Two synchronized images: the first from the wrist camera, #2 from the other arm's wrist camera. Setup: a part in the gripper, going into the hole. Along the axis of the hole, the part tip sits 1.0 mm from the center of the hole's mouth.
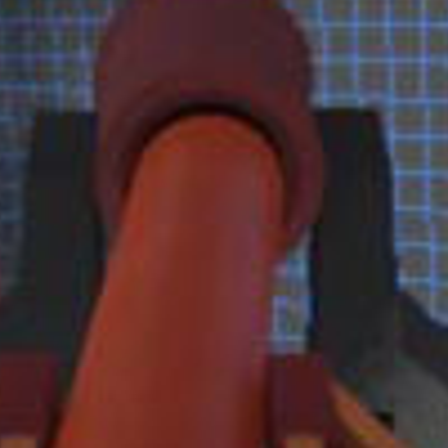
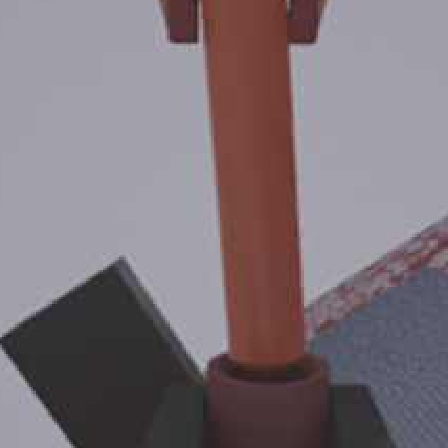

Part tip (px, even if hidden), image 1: (210, 181)
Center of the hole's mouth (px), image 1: (210, 177)
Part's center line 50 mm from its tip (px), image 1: (176, 361)
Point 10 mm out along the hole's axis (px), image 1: (212, 207)
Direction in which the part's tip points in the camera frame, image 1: [0.08, -0.36, 0.93]
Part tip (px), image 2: (268, 361)
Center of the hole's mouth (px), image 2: (268, 365)
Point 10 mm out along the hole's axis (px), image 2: (268, 316)
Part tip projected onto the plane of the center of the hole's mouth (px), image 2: (268, 366)
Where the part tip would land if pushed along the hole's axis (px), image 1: (210, 178)
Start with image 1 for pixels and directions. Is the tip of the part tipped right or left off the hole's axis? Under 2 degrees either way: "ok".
Right
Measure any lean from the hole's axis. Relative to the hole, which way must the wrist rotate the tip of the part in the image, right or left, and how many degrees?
Left, 4 degrees
